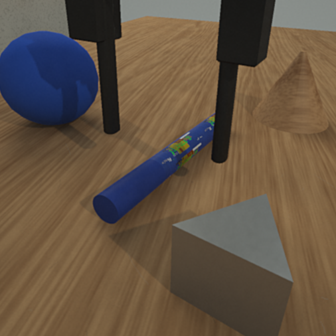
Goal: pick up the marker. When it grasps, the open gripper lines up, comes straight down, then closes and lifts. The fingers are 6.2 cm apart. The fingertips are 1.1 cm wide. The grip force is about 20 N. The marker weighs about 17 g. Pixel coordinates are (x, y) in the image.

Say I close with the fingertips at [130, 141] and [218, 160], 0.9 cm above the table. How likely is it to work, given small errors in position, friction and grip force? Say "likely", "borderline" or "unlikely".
borderline
